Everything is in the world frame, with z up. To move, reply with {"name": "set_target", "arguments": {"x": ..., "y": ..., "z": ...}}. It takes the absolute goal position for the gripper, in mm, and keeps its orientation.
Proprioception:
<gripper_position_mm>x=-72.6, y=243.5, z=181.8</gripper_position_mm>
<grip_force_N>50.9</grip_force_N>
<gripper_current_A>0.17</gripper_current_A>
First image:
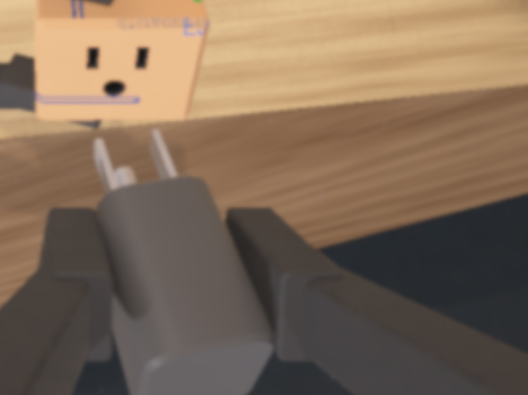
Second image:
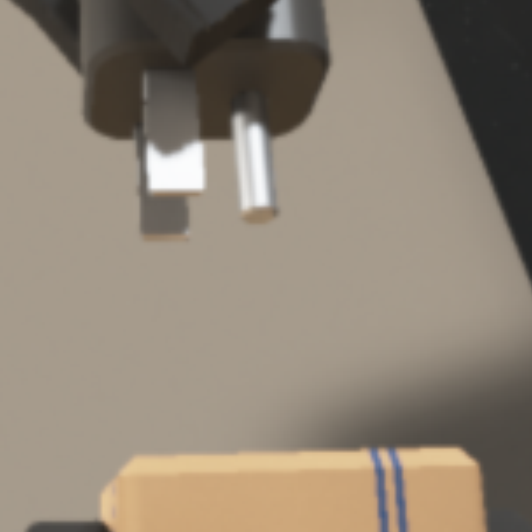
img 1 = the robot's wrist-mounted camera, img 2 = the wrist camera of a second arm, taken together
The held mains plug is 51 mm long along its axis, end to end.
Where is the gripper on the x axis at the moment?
-72.6

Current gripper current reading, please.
0.17 A
